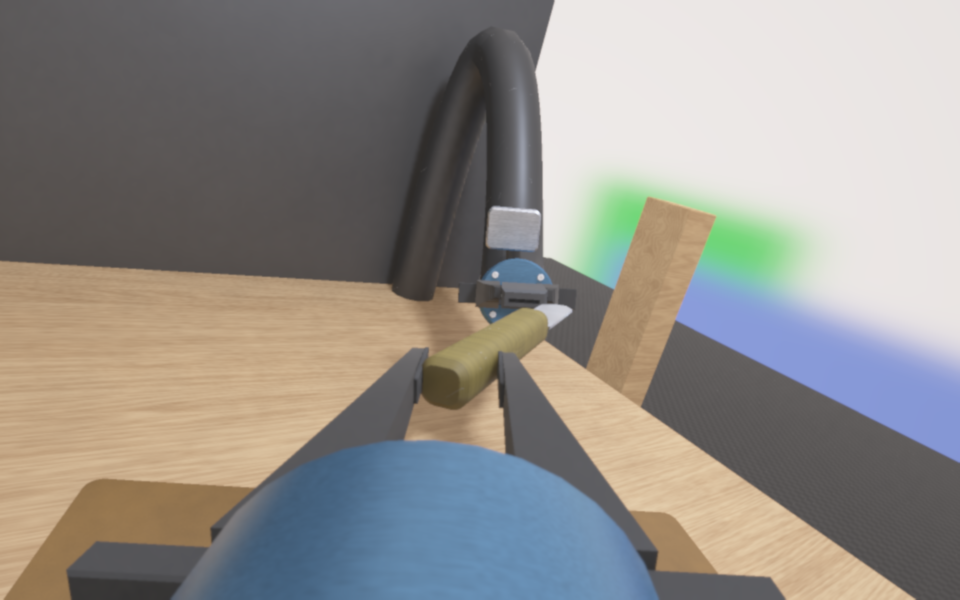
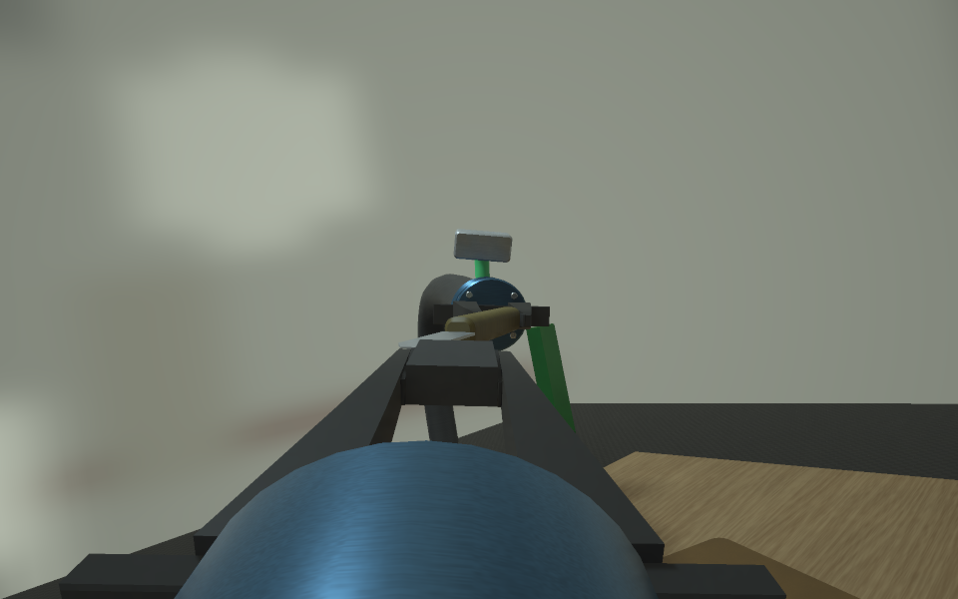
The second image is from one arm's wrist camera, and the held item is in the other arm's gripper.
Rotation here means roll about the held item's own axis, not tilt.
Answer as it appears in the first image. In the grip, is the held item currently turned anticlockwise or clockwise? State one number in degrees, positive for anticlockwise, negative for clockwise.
-2.0

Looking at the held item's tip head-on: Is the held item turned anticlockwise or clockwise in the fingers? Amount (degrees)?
2.0° anticlockwise

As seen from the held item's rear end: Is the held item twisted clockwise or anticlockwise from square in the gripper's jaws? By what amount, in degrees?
2.0° clockwise
